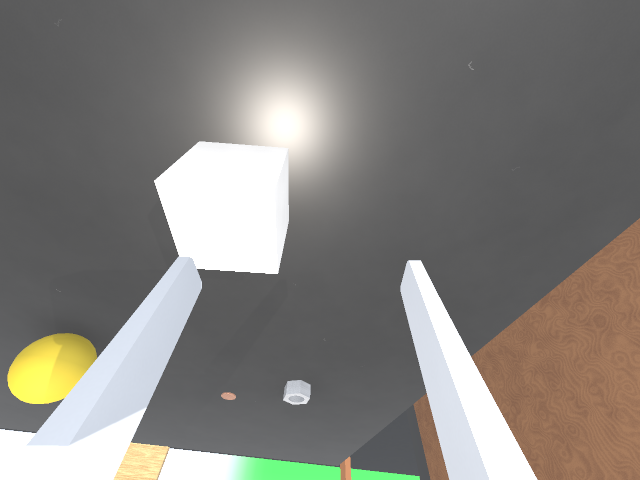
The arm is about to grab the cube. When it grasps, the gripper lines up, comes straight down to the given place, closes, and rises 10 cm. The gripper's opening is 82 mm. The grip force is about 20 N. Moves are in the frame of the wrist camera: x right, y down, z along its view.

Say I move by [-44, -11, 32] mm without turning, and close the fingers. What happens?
The fingers miss it, and close on air.

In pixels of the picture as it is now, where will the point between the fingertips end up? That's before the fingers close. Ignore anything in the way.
[218, 243]

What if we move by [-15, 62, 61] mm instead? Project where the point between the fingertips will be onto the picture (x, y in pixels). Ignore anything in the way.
[283, 360]

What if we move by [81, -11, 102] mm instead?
[414, 242]
